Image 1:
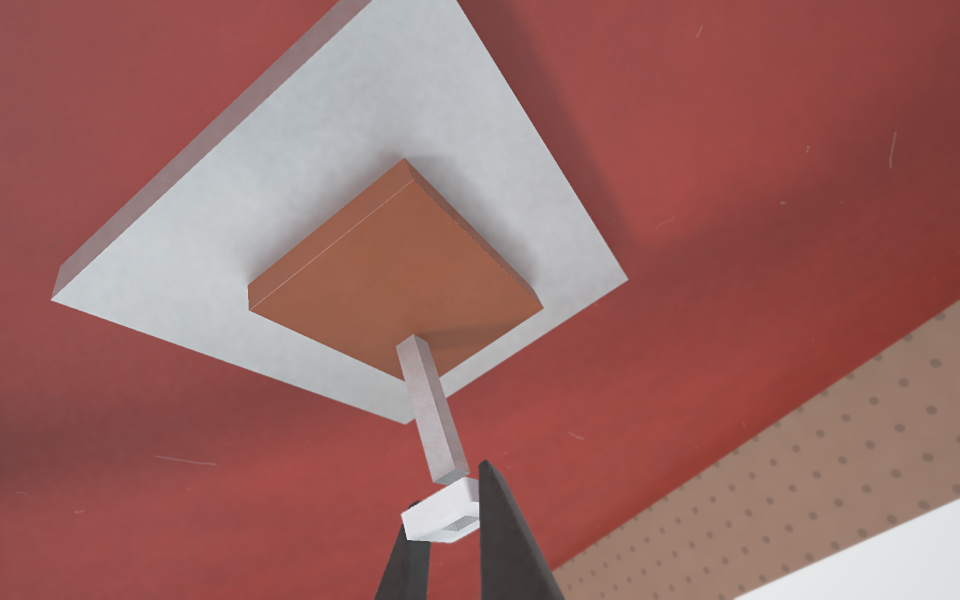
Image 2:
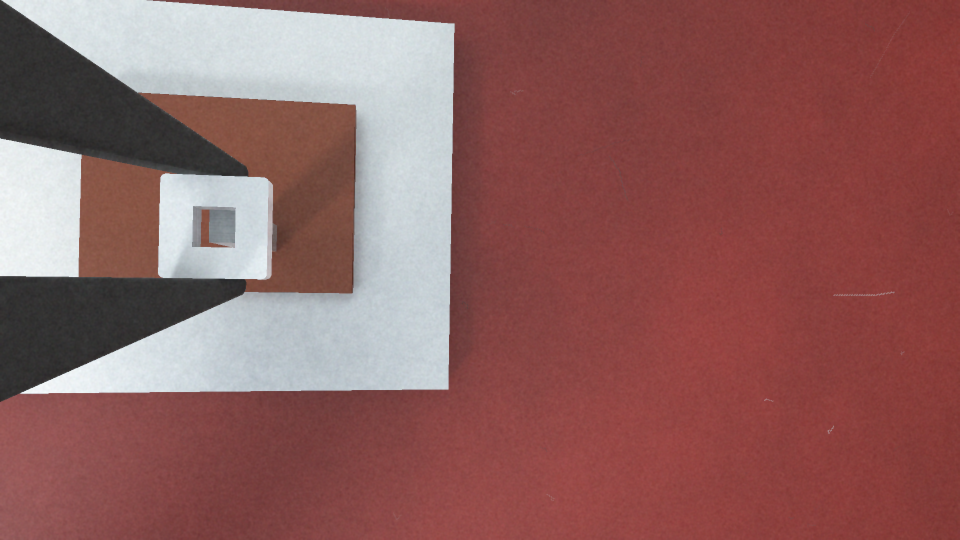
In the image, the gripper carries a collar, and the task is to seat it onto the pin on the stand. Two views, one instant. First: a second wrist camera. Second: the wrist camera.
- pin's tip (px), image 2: (227, 225)
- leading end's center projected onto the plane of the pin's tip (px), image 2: (227, 231)

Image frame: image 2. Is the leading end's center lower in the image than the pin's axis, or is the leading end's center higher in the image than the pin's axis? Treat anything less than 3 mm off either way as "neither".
neither

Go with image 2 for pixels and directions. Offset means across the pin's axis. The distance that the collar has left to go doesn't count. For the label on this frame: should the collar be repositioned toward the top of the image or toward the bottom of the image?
Top
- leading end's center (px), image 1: (454, 499)
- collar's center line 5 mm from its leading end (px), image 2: (216, 227)
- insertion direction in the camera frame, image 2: [-0.16, 0.01, 0.99]
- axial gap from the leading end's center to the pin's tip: 5.7 mm
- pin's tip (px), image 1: (452, 477)

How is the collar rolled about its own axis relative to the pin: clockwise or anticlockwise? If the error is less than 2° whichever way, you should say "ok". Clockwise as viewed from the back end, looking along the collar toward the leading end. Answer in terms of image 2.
ok
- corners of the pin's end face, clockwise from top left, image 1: (433, 482), (455, 468), (470, 472), (448, 485)
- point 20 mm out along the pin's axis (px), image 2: (205, 217)
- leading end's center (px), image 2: (221, 229)
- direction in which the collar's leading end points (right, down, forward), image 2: [-0.16, 0.01, 0.99]
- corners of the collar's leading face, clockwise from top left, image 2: (170, 178), (273, 182), (271, 279), (168, 277)
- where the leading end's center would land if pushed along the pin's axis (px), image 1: (448, 479)
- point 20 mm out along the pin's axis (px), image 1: (474, 550)
